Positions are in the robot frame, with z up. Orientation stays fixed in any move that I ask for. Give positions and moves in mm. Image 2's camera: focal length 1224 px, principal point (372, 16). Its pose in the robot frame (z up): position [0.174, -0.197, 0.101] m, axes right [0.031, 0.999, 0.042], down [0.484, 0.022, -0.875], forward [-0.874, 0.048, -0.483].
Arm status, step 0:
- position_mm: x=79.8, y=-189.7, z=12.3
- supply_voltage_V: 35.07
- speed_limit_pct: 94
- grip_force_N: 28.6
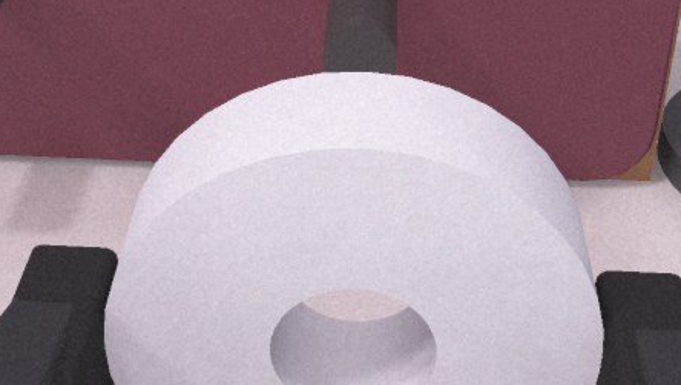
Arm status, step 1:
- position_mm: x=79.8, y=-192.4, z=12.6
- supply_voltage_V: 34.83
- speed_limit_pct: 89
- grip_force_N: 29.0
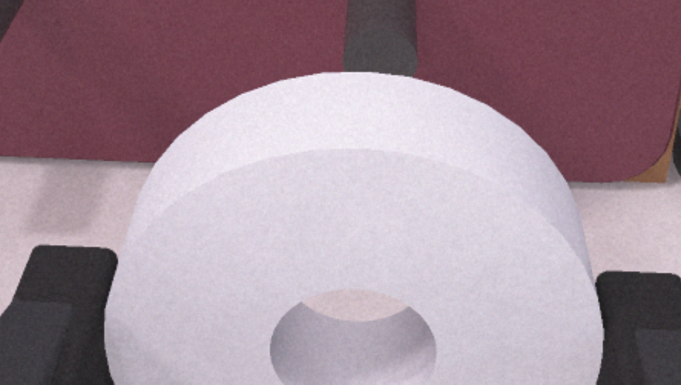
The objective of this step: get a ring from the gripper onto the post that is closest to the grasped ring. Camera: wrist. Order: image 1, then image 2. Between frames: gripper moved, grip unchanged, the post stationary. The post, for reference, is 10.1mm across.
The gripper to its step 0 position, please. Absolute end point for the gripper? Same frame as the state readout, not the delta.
x=79.8, y=-189.7, z=12.3
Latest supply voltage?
34.83 V
